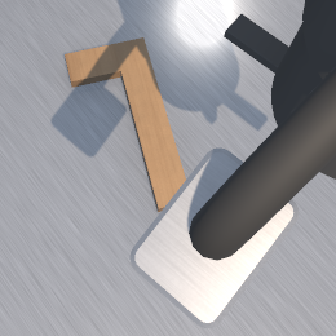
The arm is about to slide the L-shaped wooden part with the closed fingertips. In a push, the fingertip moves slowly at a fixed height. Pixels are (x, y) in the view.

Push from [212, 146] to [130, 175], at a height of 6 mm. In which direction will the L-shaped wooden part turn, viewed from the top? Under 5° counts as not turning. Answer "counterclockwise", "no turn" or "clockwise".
clockwise
